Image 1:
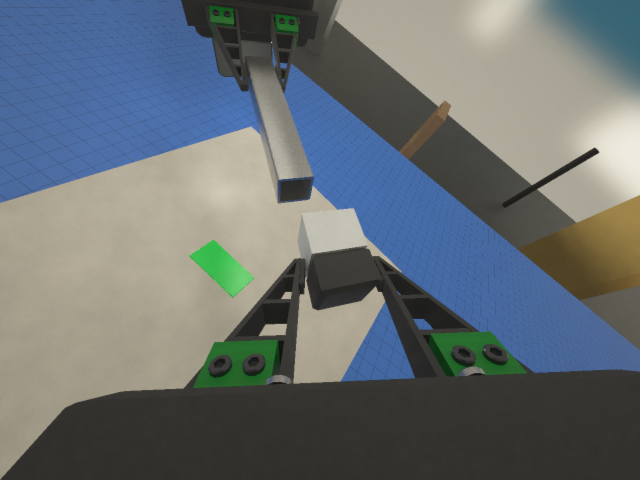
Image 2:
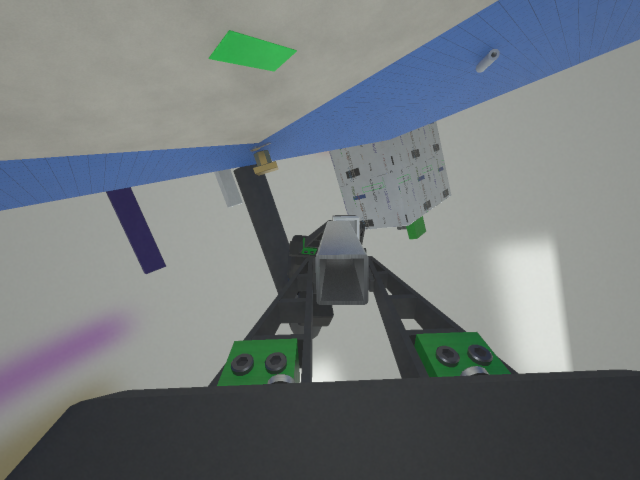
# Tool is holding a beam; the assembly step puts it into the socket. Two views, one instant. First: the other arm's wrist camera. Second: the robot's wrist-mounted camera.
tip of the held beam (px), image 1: (295,190)
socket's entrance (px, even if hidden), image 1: (323,225)
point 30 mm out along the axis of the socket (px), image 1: (310,181)
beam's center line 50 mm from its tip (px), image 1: (277,133)
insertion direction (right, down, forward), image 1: [0.25, 0.84, -0.48]
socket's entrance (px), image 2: (346,230)
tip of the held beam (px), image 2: (338,232)
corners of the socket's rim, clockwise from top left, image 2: (336,220), (356,220), (356,240), (336,240)
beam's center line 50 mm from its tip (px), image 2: (339,242)
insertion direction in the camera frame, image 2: [0.01, -0.15, 0.99]
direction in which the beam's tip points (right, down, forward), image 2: [0.05, -0.15, 0.99]
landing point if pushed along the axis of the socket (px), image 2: (337,228)
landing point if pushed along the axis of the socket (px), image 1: (305,230)

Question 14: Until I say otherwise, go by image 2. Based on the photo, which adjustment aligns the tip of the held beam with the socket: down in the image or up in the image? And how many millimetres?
down, 2 mm

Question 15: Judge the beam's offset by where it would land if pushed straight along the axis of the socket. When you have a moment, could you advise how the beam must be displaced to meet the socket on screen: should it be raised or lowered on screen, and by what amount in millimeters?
Lowered, 2 mm

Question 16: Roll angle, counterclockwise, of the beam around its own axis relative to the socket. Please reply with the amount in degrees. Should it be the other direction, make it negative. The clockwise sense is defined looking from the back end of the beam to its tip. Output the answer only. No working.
0.1

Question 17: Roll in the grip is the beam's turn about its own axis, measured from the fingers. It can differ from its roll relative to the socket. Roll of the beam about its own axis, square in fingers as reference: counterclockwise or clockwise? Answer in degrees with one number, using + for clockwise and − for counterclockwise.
0.0

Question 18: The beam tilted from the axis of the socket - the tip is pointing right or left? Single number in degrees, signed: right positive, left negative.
2.3

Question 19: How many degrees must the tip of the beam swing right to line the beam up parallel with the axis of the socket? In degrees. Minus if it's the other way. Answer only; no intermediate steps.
-2.3

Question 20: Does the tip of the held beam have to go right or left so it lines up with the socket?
right

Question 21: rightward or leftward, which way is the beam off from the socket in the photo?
leftward

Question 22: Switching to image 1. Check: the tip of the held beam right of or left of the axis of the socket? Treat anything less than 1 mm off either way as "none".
left

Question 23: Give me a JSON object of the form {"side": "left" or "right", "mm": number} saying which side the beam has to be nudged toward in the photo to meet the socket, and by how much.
{"side": "right", "mm": 10}
